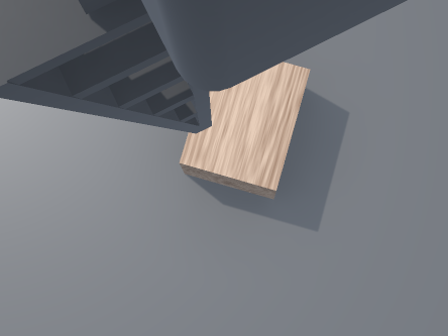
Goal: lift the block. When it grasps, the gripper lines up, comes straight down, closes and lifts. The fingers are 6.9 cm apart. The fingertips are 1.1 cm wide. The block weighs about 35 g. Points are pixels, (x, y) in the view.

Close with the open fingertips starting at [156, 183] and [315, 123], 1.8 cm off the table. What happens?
It's held firmly, and lifts cleanly.
